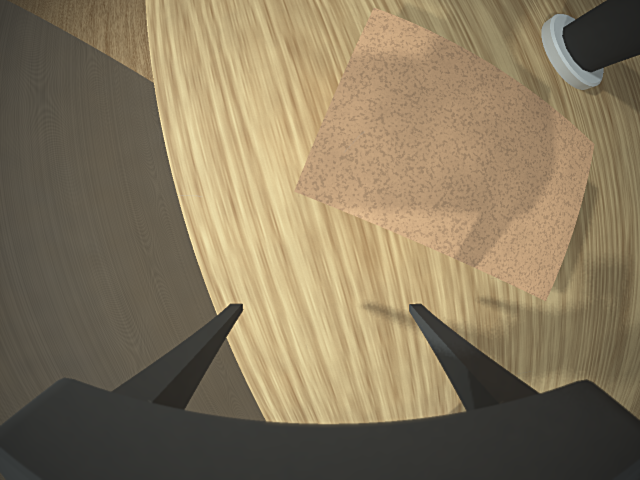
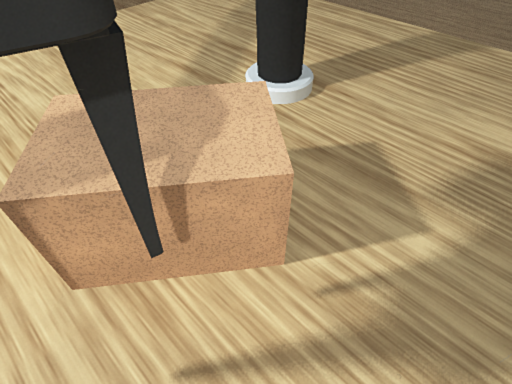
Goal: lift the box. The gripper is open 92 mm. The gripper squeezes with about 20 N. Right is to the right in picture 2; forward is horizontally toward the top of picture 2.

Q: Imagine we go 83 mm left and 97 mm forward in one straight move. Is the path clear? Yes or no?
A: No
